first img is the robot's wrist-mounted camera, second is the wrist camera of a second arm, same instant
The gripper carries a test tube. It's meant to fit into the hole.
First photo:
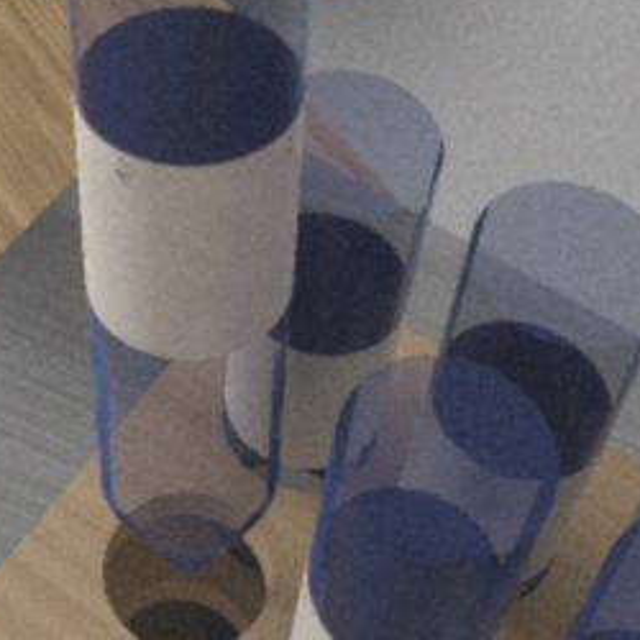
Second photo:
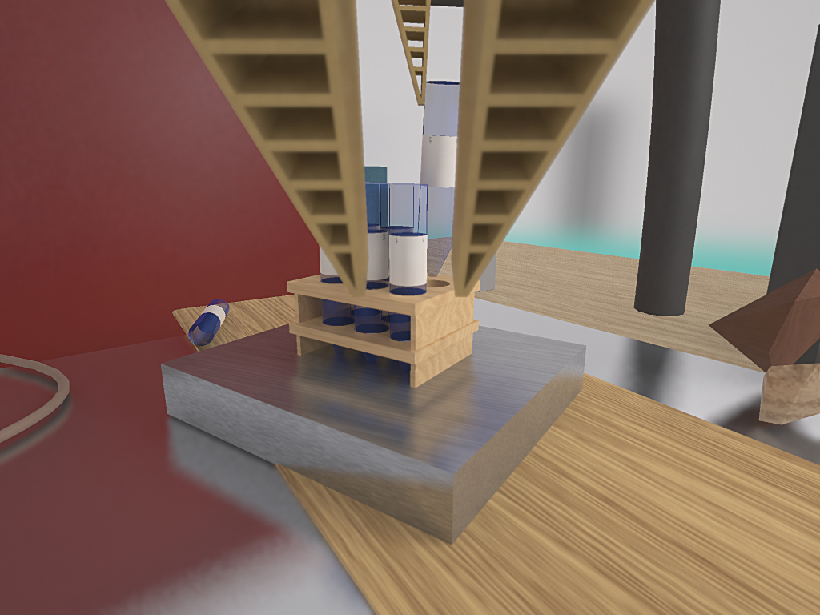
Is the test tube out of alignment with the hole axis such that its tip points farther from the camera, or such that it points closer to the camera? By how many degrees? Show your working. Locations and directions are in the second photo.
If it were straight, the test tube would be seen about 79° from end-on
It's seen about 74° from end-on
Its top leans 79 - 74 = 5° closer to the camera, so its tip points farther from the camera
Final answer: 5° farther

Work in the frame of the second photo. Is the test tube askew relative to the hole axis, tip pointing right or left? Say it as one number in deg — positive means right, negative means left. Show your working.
Tip at x=432, y=275
50 mm back along its center line: x=438, y=188
If it were straight, that would be at x=434, y=187
The difference has a component of 3.9 px right
At about 1.81 px/mm, that's 3.9 / 1.81 = 2.2 mm
Its top leans asin(2.2 / 50) = 3° that way, so its tip points left
Final answer: -3

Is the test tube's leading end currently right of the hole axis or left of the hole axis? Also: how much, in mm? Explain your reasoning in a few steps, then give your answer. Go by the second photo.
Tip at x=432, y=275, hole at x=432, y=283
Gap along the axis ≈ 4.5 mm
Pushed straight in, it lands at x=432, y=283
Its miss has a component of 0.2 px left
Scale that way ≈ 1.71 px/mm
Offset = 0.2 / 1.71 = 0.1 mm
Final answer: 0.1 mm left

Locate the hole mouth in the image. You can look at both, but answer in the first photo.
x=186, y=570

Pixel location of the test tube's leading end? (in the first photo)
x=189, y=553

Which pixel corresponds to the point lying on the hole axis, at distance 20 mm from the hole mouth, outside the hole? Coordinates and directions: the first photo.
x=193, y=491

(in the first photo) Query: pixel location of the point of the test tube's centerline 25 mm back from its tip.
x=189, y=432

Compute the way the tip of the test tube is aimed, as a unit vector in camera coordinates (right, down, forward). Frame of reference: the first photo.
[0.00, 0.75, 0.66]

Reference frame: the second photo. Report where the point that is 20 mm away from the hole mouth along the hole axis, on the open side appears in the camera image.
x=433, y=249

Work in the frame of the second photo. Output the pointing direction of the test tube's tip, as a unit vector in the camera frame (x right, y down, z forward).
[-0.04, 0.94, 0.33]

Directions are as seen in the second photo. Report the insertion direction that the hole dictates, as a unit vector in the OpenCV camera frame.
[0.00, 0.97, 0.26]

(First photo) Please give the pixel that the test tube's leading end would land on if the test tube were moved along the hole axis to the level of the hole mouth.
x=187, y=570

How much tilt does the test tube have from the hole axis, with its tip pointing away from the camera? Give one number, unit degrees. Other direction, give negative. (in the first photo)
-4

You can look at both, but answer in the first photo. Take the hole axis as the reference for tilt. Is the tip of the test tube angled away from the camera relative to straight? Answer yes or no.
no
